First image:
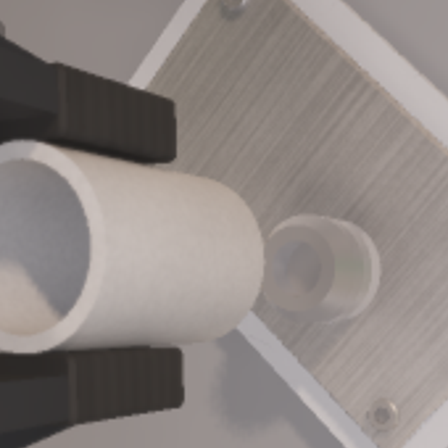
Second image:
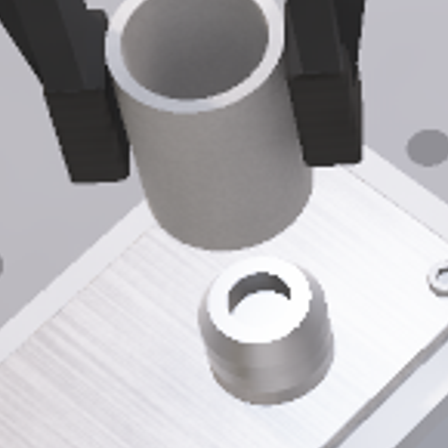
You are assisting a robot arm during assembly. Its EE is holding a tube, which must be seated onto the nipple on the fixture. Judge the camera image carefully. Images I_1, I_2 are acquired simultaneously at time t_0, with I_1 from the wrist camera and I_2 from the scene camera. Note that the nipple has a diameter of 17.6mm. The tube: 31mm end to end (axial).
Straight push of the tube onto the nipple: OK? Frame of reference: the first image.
Yes. It's lined up and straight, so slide it straight on.
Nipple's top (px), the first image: (296, 268)
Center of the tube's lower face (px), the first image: (193, 260)
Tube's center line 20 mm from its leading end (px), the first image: (91, 253)
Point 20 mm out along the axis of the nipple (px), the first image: (227, 263)
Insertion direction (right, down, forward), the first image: [0.38, -0.06, 0.92]
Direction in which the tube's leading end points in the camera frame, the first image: [0.38, -0.06, 0.92]
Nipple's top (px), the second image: (259, 299)
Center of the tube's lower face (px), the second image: (230, 182)
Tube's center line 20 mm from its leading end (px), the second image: (207, 91)
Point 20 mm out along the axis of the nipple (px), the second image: (238, 217)
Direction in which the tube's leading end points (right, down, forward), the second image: [0.01, 0.54, 0.84]
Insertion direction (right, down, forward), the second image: [0.01, 0.54, 0.84]
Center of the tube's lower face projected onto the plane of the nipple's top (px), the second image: (259, 299)
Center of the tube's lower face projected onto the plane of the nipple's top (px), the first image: (296, 268)
